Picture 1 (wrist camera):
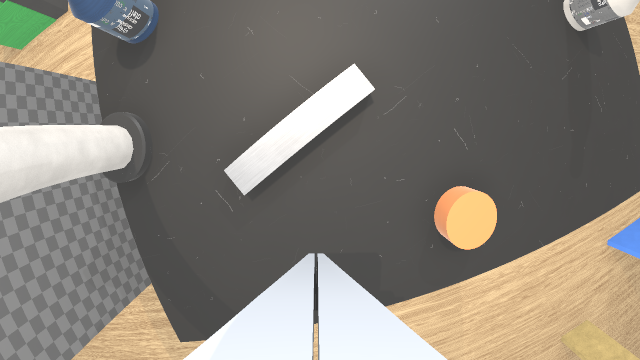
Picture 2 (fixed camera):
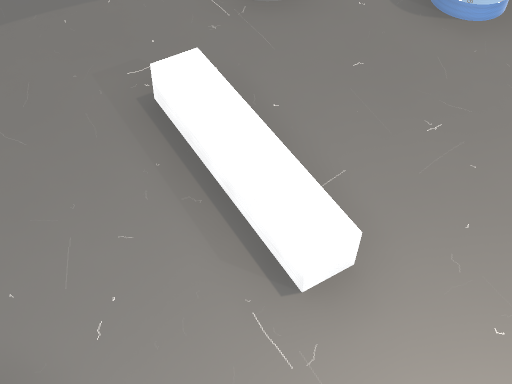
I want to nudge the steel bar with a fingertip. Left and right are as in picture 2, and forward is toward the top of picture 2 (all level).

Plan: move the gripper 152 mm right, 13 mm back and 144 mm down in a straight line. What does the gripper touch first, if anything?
Nothing
